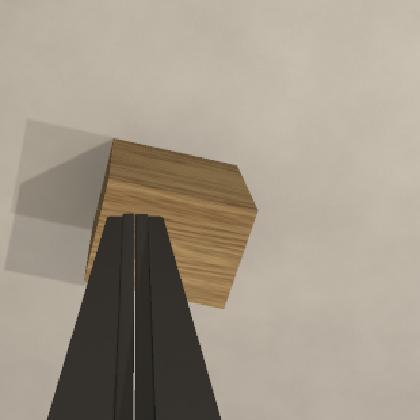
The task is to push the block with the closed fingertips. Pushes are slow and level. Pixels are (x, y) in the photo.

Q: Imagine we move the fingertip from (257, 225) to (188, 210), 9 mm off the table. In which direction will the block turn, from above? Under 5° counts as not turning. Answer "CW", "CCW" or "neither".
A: neither
